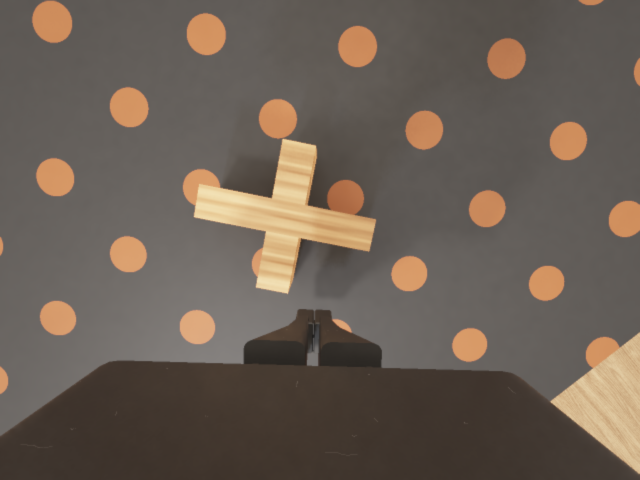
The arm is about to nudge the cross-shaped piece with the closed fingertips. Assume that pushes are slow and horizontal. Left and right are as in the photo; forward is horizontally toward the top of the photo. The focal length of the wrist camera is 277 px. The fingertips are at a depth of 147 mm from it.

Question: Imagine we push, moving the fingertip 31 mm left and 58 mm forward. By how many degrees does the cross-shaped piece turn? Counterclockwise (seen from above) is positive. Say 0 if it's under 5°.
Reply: -50

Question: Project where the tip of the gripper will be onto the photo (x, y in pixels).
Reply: (251, 213)

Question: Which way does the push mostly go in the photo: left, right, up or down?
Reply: up

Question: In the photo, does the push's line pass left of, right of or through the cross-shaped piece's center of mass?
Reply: Left of it
